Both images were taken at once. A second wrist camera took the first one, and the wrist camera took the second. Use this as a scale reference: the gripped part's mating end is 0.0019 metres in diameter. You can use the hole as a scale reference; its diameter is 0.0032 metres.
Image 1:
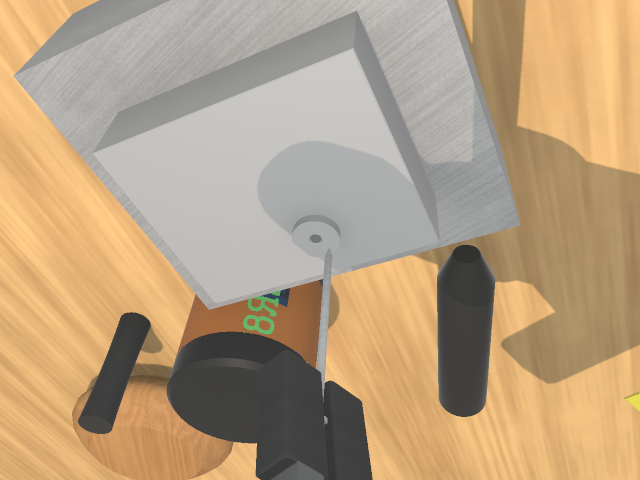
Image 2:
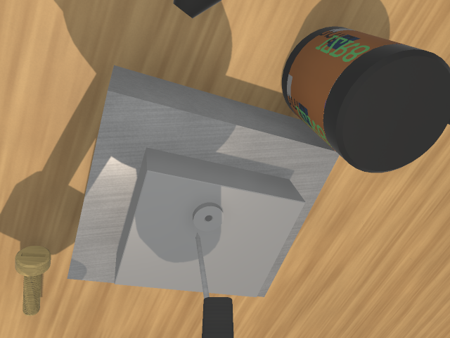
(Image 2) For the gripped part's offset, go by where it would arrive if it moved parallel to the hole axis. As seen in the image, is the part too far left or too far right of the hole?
Too far left
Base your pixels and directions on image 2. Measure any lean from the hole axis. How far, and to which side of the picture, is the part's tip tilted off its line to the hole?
3° to the right
